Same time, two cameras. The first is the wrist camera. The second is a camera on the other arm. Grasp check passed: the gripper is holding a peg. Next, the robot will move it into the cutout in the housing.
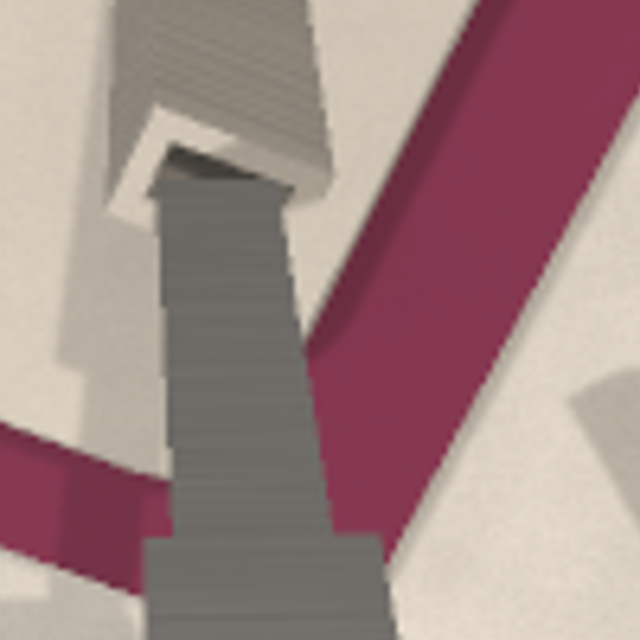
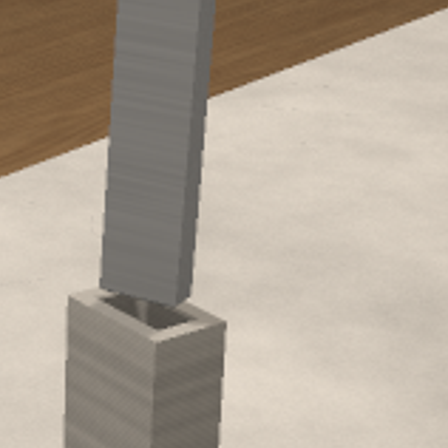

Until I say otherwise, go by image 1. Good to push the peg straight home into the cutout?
Not yet. Roll the peg 24 deg clockwise, as seen from its rear end. Then push it straight in.
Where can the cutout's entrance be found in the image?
[220, 194]
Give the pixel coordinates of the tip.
[217, 201]
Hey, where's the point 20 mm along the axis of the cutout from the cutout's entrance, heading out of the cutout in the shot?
[228, 340]
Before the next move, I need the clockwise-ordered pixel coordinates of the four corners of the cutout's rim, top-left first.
[171, 143], [294, 191], [267, 244], [146, 197]
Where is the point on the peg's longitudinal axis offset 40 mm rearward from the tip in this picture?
[249, 519]
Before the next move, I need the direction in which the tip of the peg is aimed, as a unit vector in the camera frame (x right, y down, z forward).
[-0.03, -0.31, 0.95]
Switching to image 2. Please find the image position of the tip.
[144, 294]
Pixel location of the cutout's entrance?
[145, 308]
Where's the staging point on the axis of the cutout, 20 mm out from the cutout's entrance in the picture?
[154, 104]
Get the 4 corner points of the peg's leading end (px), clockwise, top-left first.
[99, 290], [115, 279], [190, 298], [175, 309]
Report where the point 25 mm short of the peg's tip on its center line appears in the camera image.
[164, 35]
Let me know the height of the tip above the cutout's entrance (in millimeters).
1 mm
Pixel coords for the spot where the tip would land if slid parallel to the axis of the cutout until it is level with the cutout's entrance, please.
[144, 307]
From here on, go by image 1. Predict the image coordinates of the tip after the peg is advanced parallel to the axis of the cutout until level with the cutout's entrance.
[217, 192]
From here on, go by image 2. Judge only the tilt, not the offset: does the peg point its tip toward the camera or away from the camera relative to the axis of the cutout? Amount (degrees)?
Toward, 1 deg
